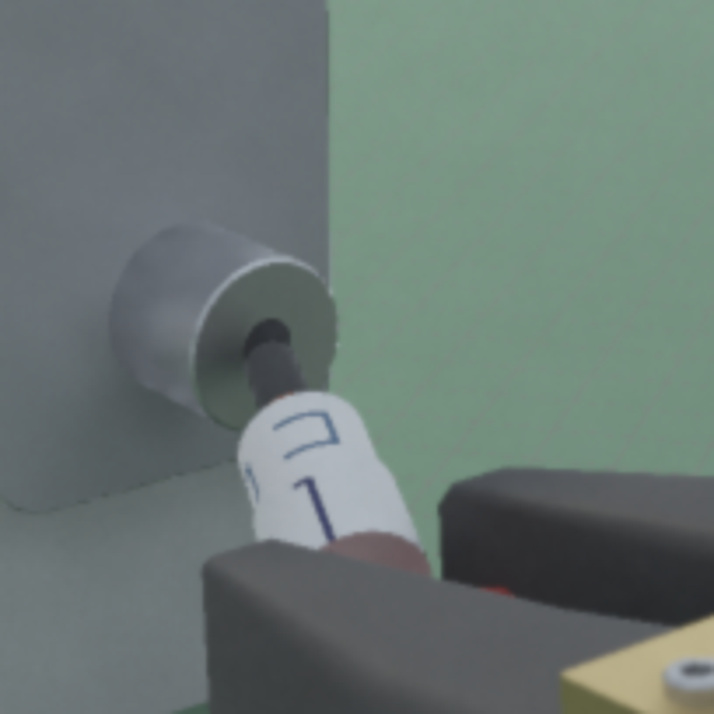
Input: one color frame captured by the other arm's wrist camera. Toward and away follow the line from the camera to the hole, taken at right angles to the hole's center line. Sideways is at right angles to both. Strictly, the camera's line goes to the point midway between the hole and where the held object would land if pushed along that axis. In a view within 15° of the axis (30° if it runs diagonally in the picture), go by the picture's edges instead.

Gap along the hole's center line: 2.6 mm
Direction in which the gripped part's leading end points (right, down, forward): [-0.29, -0.40, 0.87]
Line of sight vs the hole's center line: 38°
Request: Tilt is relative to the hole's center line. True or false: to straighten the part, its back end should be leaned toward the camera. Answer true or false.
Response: false
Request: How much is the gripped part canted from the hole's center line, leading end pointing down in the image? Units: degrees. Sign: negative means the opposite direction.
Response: -23
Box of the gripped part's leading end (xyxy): [243, 340, 296, 386]
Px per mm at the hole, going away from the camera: 7.8
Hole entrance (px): [267, 346]
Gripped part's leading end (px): [269, 363]
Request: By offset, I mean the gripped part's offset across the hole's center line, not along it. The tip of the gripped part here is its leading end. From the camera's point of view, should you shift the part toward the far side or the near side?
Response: The far side
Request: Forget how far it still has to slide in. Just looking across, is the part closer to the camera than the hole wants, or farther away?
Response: closer
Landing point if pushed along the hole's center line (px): [255, 356]
